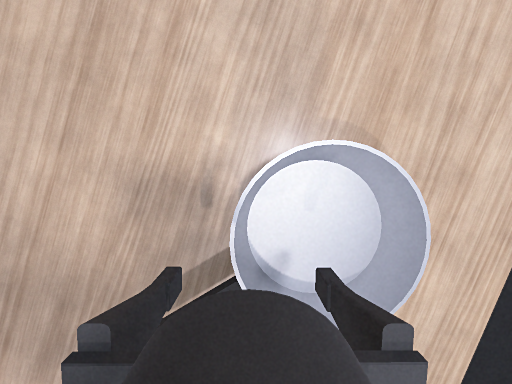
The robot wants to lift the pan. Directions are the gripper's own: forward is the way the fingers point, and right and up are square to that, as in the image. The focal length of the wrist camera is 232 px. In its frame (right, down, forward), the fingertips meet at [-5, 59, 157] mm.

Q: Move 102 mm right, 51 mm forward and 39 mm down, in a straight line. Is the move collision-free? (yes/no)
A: no

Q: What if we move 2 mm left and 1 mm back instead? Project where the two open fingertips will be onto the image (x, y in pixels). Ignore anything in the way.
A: [179, 279] and [313, 279]

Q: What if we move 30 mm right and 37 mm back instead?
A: [218, 311] and [390, 312]
